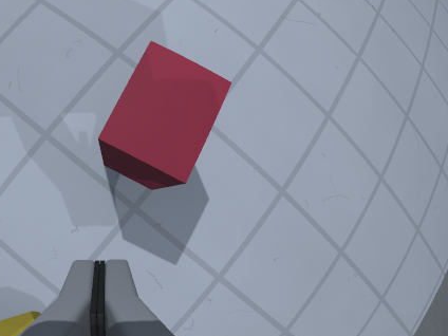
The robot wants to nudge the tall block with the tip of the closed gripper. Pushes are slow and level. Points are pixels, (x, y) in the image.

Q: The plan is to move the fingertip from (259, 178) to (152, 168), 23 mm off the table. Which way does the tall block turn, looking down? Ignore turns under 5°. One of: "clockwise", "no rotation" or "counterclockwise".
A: clockwise
